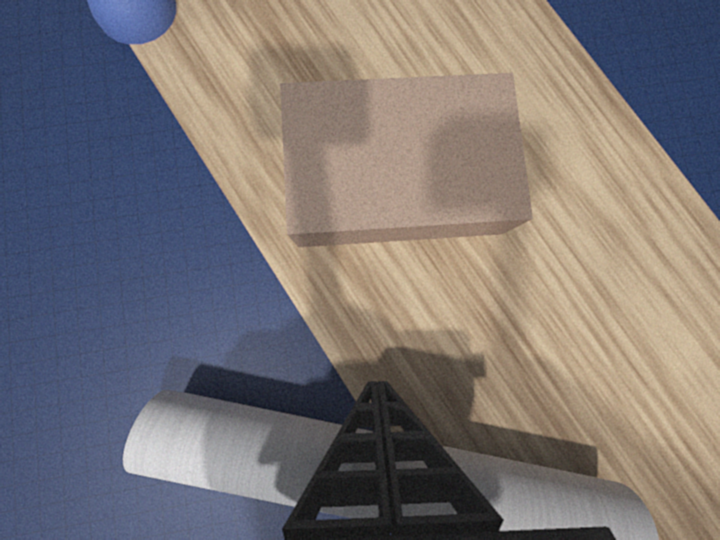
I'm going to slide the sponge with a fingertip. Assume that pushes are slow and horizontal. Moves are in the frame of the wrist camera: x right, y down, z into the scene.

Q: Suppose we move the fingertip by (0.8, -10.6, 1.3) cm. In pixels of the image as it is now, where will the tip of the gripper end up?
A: (393, 138)

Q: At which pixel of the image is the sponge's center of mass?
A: (399, 165)

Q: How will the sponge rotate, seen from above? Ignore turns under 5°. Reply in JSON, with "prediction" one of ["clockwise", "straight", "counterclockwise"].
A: {"prediction": "clockwise"}

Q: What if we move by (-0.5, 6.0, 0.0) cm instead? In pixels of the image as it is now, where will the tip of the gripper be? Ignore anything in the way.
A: (365, 537)

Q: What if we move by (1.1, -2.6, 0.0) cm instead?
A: (403, 323)

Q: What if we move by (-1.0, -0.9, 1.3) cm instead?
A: (352, 358)
